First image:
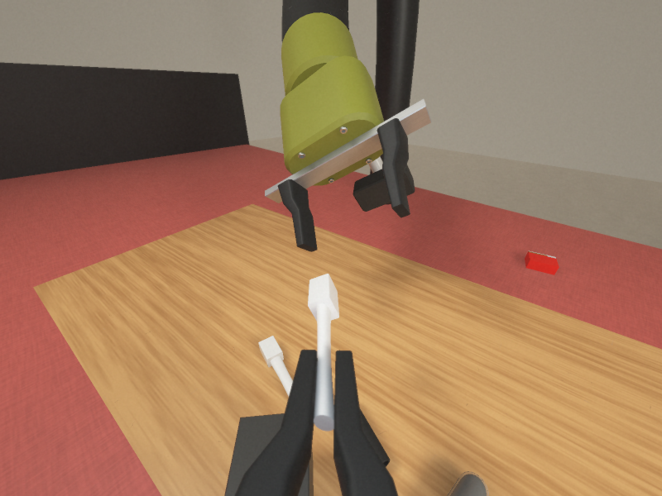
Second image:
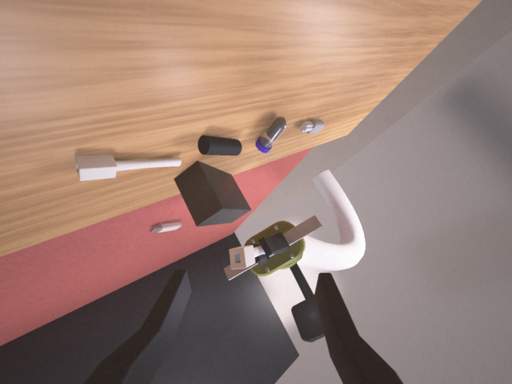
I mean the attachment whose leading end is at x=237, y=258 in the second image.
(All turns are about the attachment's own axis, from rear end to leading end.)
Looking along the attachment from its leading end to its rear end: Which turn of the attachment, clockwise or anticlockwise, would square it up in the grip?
Anticlockwise

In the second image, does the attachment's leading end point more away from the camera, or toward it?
Toward
